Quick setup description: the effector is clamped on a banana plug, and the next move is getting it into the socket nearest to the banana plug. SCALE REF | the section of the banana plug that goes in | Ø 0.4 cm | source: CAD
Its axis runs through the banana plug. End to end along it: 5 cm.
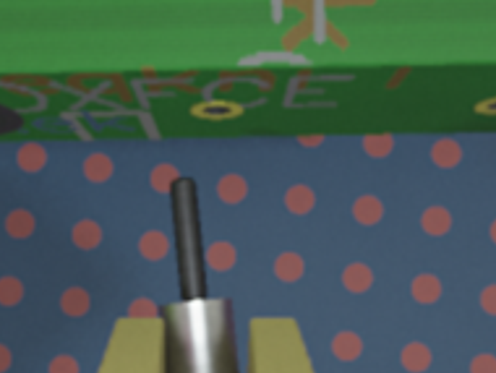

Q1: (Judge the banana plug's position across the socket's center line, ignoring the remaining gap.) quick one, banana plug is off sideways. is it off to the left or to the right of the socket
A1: to the left

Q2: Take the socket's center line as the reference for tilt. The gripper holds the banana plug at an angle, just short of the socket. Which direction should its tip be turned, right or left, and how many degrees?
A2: Right, 5 degrees

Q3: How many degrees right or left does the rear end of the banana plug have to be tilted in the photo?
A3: 5° left.

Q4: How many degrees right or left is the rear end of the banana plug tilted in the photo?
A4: 5° right.

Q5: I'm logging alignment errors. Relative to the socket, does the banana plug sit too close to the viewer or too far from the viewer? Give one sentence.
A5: It sits too far from the viewer.

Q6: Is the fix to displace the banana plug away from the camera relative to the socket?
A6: No
